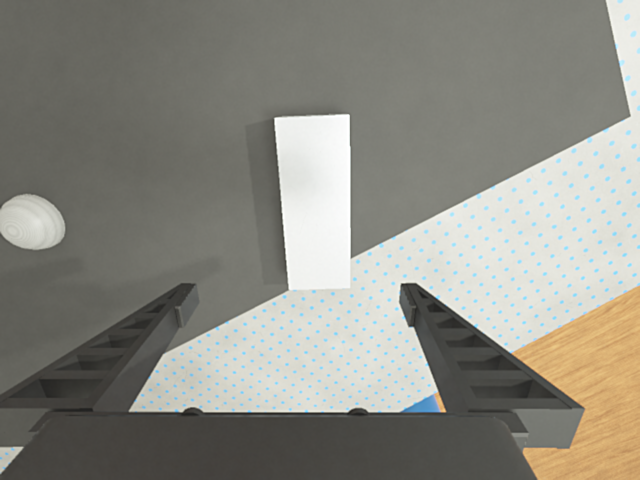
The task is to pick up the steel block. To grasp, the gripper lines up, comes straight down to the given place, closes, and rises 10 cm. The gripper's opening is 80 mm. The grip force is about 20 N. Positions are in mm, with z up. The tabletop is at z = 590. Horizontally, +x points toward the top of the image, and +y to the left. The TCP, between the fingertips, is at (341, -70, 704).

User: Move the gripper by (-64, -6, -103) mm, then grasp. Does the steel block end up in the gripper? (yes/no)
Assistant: no

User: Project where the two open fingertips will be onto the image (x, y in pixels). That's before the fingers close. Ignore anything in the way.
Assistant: (264, 294) and (370, 294)
